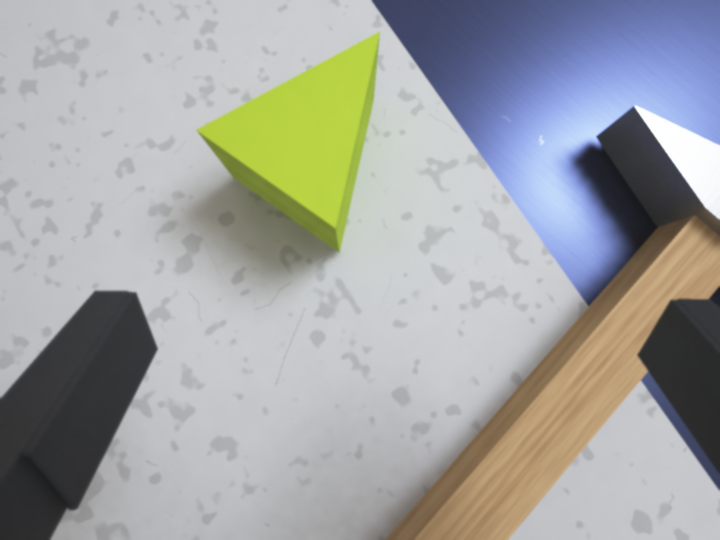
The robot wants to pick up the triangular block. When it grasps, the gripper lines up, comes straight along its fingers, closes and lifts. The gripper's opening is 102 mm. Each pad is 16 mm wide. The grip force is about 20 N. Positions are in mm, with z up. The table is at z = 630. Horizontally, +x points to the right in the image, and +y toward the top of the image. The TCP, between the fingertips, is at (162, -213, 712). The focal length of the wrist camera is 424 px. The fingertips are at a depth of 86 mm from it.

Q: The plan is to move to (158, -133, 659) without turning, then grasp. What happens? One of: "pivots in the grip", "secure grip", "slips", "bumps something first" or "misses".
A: bumps something first

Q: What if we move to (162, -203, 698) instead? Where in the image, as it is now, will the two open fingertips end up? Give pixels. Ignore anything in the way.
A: (179, 279) and (606, 286)

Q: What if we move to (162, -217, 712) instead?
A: (147, 341) and (653, 347)

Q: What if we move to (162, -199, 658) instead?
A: (229, 282) and (535, 286)

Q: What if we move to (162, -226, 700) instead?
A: (171, 383) and (619, 388)
